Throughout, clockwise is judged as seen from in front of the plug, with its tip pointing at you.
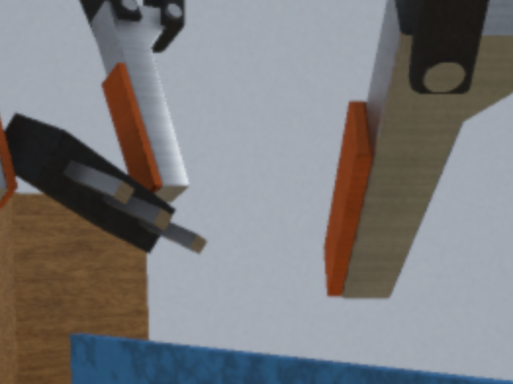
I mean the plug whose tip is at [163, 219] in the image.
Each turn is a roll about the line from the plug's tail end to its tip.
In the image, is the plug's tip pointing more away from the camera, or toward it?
toward
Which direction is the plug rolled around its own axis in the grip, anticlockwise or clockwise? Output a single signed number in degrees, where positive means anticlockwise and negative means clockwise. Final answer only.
-31
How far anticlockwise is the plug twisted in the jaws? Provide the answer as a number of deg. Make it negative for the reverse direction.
-31
